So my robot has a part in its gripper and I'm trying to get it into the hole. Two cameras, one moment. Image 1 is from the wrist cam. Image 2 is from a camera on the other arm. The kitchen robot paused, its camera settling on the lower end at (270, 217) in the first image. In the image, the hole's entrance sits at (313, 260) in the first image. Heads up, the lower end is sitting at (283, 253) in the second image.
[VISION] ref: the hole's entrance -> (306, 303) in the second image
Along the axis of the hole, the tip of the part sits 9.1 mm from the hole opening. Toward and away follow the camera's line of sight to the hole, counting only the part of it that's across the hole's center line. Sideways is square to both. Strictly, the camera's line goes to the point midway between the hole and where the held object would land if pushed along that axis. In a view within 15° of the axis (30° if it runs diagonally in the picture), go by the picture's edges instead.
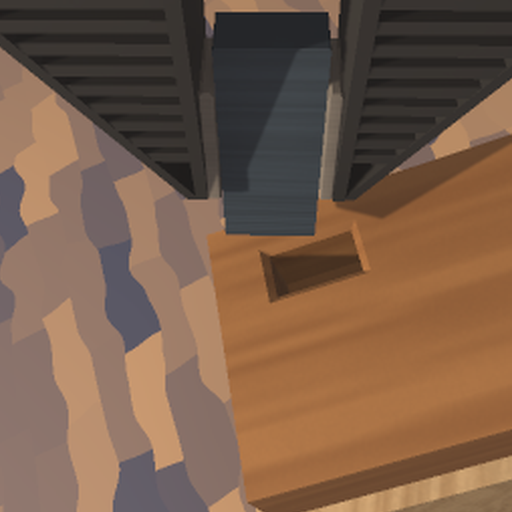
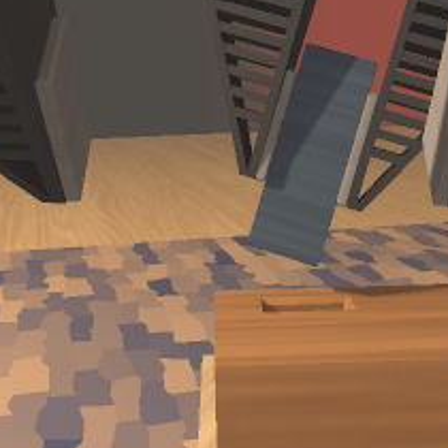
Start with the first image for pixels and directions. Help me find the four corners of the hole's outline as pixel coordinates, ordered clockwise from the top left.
(266, 253), (349, 226), (361, 267), (275, 294)

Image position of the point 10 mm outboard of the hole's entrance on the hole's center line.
(297, 233)

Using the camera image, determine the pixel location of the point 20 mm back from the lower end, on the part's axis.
(270, 142)

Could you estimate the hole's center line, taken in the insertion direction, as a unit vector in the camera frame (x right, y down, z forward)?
[0.31, 0.58, 0.75]

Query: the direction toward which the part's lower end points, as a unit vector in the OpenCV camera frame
[0.01, 0.66, 0.75]

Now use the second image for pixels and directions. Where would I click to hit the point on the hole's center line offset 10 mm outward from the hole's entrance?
(305, 253)

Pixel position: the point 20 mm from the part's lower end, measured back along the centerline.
(311, 160)

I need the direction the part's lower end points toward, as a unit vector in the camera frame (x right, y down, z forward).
[-0.28, 0.96, 0.02]

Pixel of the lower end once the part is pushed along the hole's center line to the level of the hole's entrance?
(284, 297)

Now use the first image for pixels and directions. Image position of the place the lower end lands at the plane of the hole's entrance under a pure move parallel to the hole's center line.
(285, 241)

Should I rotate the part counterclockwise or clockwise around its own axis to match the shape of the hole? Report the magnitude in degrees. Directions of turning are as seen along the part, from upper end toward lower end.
11° counterclockwise

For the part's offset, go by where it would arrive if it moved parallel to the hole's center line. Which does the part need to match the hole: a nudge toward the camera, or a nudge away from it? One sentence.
It needs a nudge toward the camera.

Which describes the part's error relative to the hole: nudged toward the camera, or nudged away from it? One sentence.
It's nudged away from the camera.

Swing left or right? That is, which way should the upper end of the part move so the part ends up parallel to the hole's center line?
Left
